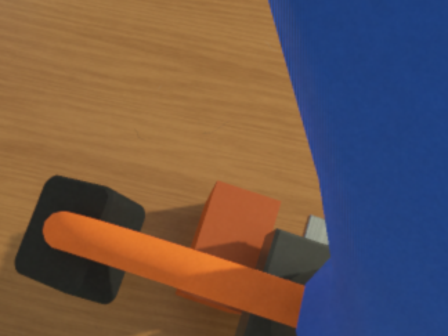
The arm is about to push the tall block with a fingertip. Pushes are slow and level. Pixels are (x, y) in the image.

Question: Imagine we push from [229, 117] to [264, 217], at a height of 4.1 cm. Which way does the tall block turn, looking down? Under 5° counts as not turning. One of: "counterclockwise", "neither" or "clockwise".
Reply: clockwise
